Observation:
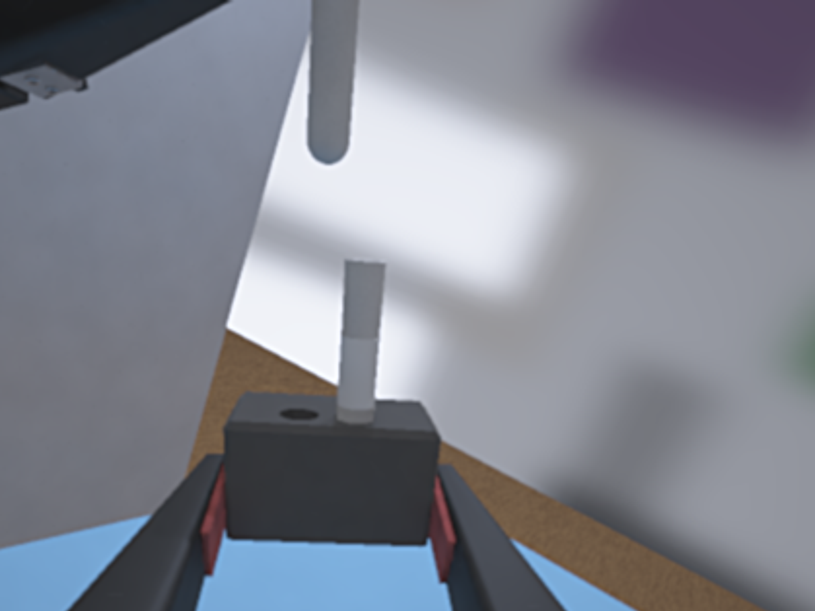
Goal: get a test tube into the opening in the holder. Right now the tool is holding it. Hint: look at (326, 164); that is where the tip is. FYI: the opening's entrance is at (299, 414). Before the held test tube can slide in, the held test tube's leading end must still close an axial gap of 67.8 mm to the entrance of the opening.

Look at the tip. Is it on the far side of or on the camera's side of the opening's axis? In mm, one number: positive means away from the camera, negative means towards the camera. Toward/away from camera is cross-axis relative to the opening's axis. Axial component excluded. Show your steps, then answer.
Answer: Tip at (326, 164), opening at (299, 414)
Gap along the axis ≈ 67.8 mm
Pushed straight in, it lands at (316, 412)
Its miss has a component of 2.5 px away from the camera
Scale that way ≈ 0.98 px/mm
Offset = 2.5 / 0.98 = 2.6 mm
Final answer: 2.6

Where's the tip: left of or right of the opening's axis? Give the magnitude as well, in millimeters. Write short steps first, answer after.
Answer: Tip at (326, 164), opening at (299, 414)
Gap along the axis ≈ 67.8 mm
Pushed straight in, it lands at (316, 412)
Its miss has a component of 17.4 px right
Scale that way ≈ 3.28 px/mm
Offset = 17.4 / 3.28 = 5.3 mm
Final answer: 5.3 mm right

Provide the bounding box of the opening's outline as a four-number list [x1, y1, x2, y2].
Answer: [279, 408, 318, 420]

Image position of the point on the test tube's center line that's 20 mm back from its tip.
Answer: (331, 73)

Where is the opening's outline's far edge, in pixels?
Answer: (299, 408)

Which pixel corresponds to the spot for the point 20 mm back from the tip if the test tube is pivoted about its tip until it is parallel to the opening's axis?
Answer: (330, 73)

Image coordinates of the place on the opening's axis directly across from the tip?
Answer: (306, 161)
